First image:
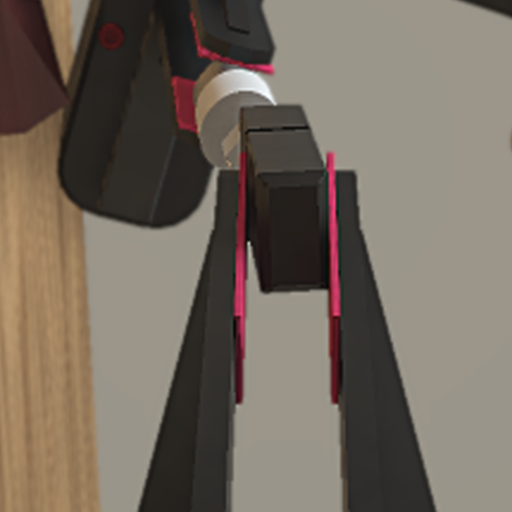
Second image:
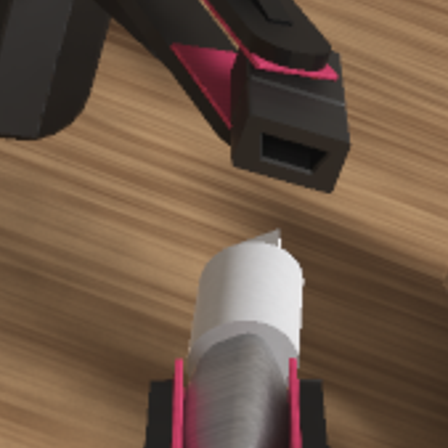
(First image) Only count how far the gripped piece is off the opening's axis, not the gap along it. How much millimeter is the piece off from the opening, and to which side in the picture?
2.6 mm to the left
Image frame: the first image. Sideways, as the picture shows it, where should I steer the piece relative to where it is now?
Further right
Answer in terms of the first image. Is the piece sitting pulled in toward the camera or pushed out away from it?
Pushed out away from the camera, 3.3 mm.
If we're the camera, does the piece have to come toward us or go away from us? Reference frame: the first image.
toward us
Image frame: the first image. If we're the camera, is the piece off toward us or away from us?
away from us
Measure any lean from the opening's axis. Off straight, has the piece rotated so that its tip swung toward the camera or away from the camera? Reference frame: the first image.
Toward the camera
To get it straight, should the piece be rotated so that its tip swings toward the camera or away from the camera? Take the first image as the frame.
Away from the camera
